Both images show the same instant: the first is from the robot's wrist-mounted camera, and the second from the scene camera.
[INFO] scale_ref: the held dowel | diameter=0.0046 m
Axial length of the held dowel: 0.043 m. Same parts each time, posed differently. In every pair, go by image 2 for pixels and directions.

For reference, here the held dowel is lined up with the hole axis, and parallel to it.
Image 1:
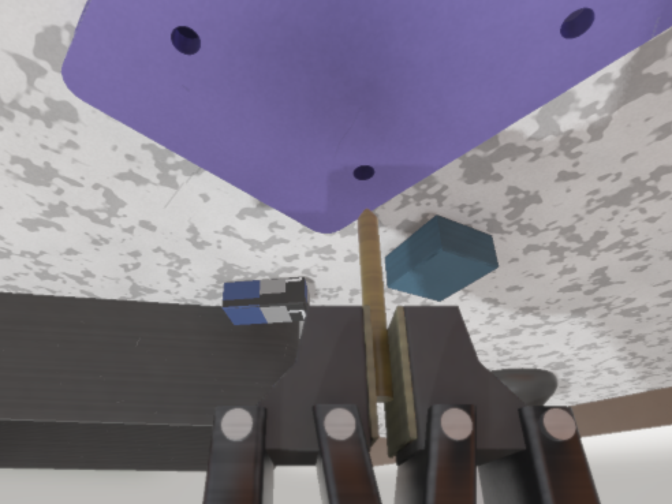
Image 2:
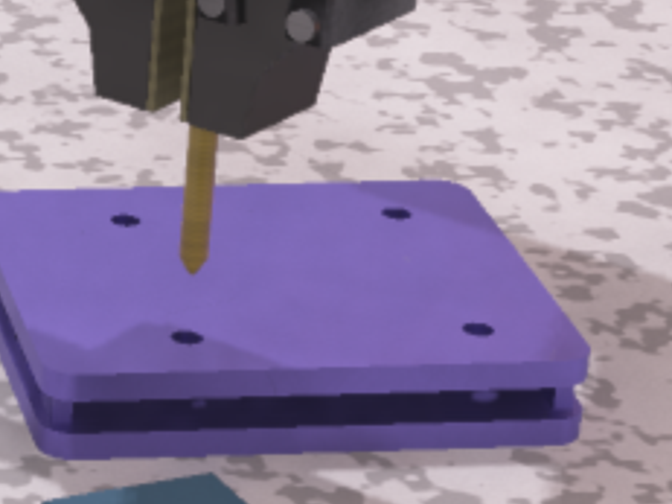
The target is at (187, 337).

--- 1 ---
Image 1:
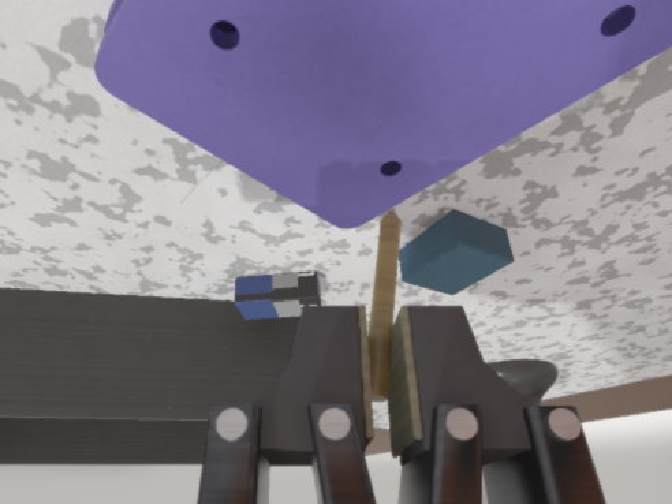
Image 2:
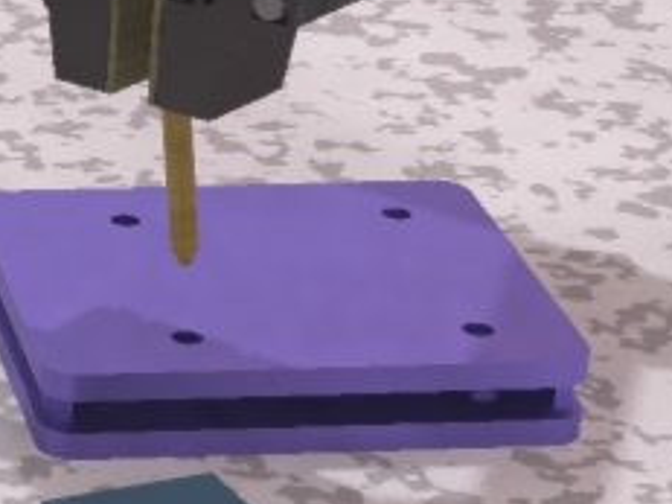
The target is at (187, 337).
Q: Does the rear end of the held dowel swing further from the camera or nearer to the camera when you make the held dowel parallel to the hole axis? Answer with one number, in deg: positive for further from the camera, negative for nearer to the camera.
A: -7
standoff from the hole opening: 12 mm

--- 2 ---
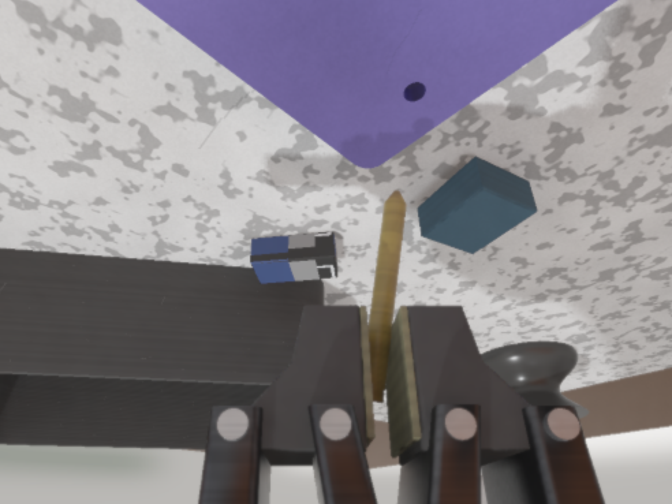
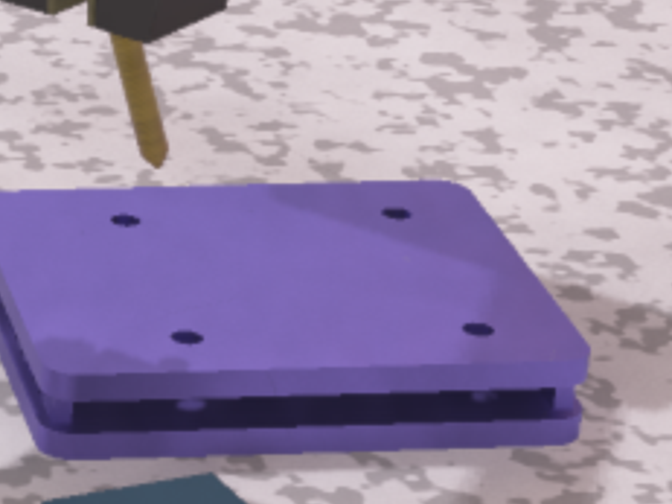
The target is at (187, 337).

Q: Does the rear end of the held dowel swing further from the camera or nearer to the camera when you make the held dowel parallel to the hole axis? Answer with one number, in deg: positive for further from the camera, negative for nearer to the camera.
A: +9
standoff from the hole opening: 27 mm

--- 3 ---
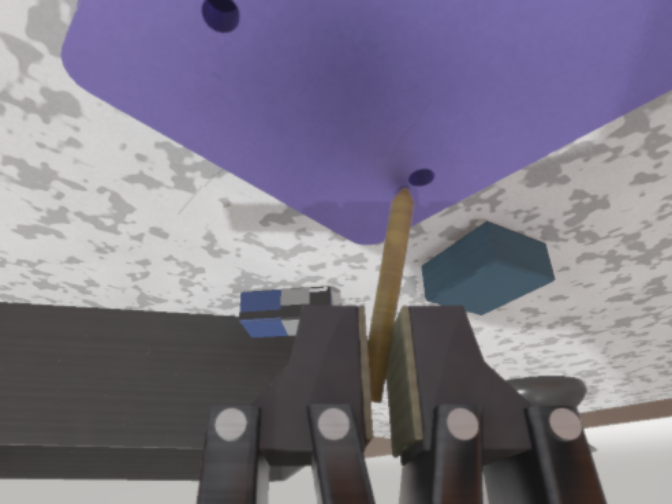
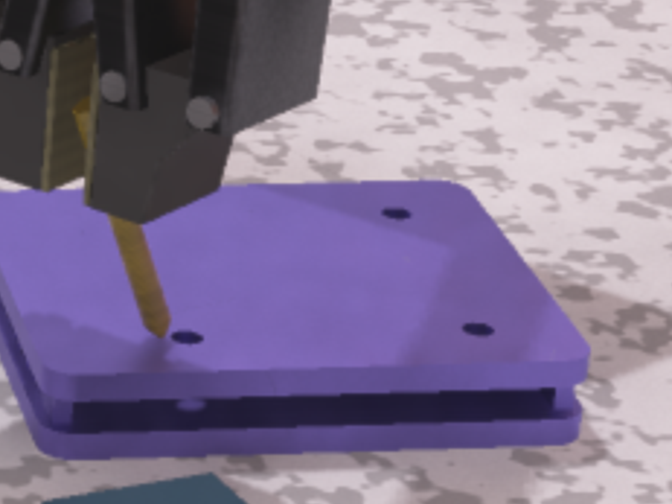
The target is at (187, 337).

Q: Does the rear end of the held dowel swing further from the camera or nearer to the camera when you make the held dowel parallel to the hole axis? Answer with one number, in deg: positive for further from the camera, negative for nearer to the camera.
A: +9
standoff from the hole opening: 0 mm

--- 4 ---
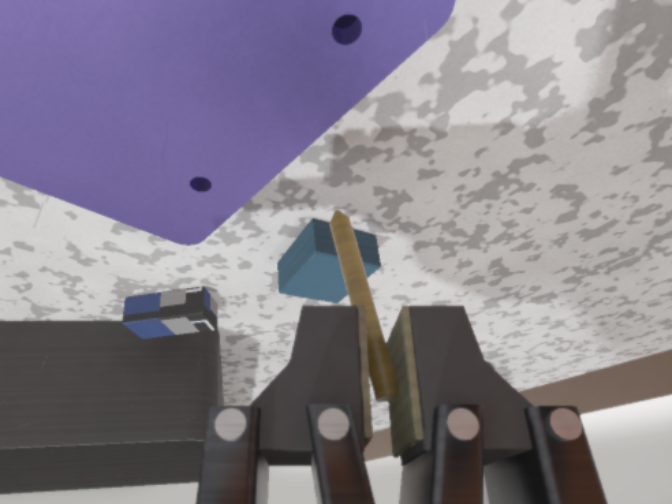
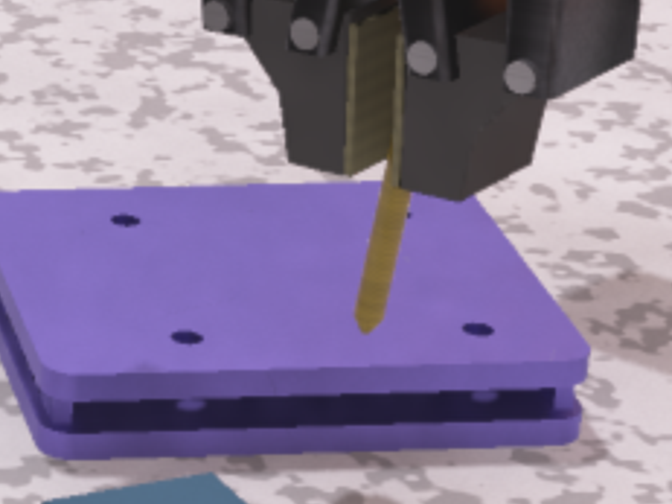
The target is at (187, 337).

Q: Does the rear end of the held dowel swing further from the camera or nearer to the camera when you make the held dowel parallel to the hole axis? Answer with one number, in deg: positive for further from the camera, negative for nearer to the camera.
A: +4
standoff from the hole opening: 11 mm

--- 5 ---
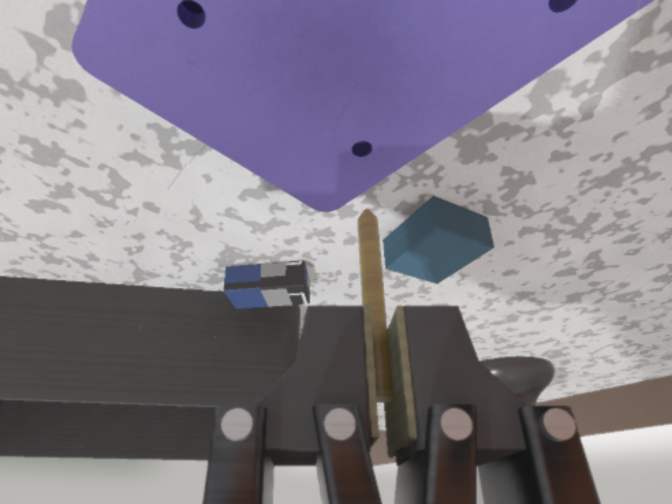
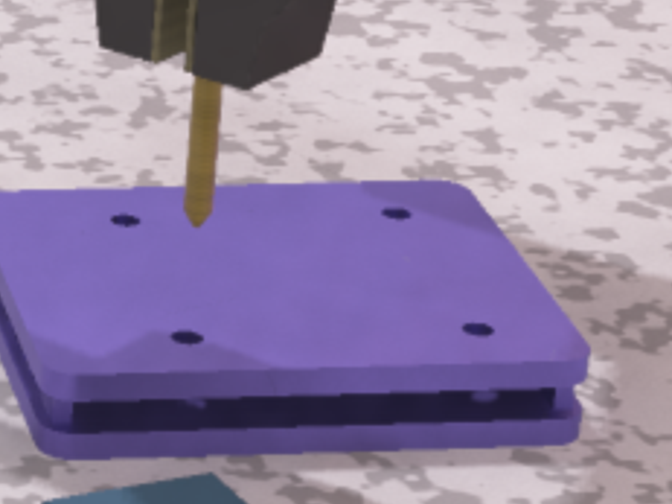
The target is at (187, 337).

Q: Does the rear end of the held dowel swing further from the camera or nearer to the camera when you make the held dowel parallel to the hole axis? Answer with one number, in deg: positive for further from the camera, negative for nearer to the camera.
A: 0
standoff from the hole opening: 19 mm
